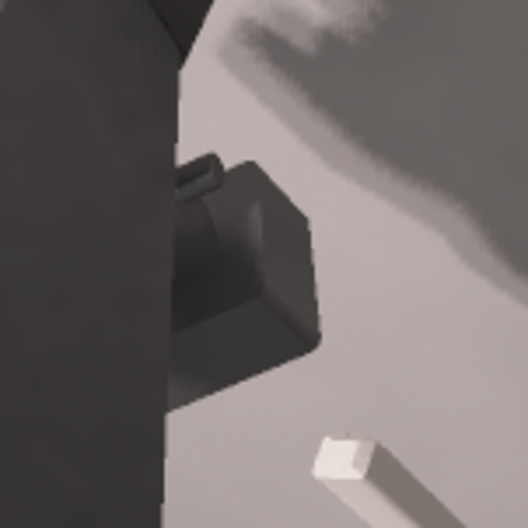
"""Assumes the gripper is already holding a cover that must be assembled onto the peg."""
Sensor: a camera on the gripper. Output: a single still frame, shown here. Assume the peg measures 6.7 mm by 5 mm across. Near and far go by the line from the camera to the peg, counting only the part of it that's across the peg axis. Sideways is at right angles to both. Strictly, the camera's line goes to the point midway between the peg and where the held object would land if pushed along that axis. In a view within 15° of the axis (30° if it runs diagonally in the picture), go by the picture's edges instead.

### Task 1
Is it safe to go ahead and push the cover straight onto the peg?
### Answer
No. Roll the cover 26 deg clockwise, as seen from its tail end. Shift the cover 3 mm down in the image and 1 mm away from the camera. Then push it straight on.
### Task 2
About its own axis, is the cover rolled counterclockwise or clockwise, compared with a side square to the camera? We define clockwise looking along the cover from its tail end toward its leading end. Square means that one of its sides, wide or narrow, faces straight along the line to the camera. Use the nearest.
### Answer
clockwise
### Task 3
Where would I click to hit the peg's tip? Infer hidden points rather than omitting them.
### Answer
(338, 451)
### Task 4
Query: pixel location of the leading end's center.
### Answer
(233, 315)
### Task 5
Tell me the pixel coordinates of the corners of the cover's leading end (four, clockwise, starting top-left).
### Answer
(150, 283), (309, 214), (324, 349), (151, 422)
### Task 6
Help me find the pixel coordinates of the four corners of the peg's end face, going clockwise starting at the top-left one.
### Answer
(324, 437), (361, 439), (352, 465), (315, 462)
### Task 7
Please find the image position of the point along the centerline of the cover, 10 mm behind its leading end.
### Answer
(173, 259)
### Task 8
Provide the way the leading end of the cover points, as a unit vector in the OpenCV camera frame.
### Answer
[0.37, 0.60, 0.71]
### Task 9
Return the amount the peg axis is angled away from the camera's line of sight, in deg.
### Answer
41
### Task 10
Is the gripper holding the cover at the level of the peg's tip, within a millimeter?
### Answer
no
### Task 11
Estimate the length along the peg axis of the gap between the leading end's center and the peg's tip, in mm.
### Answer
25
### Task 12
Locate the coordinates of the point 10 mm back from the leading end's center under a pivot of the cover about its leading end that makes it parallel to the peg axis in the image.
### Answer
(173, 258)
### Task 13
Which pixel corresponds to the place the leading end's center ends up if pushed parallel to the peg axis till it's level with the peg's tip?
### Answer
(360, 436)
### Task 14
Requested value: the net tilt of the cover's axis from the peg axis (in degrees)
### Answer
1
